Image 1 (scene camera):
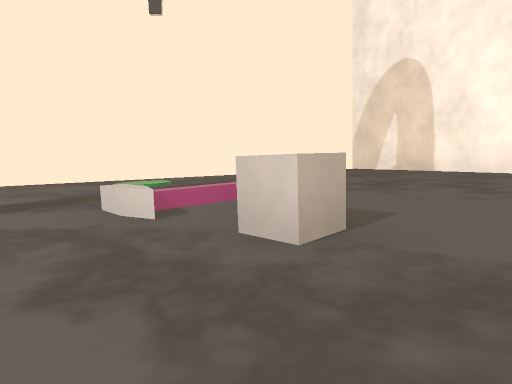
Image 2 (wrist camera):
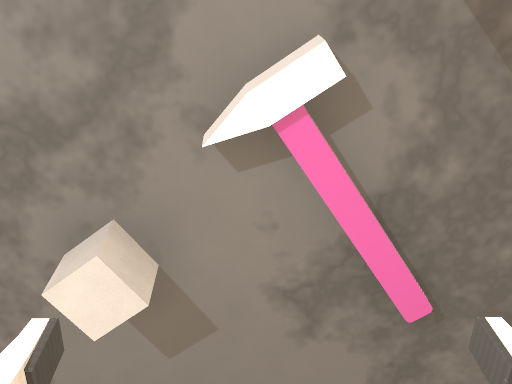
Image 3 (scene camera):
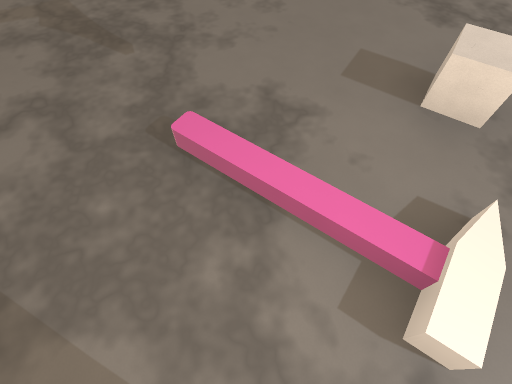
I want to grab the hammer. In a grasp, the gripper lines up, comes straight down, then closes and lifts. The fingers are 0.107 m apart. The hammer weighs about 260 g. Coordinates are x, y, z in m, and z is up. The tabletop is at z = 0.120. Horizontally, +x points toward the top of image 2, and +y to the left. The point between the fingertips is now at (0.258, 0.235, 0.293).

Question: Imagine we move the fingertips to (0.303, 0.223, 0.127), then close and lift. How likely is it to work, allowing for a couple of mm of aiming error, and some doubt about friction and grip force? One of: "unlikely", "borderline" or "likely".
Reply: unlikely

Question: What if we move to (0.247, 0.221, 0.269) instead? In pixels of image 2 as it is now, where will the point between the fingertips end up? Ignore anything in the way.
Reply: (310, 308)

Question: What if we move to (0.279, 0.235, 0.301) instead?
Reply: (273, 286)

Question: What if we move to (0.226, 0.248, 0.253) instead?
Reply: (226, 330)
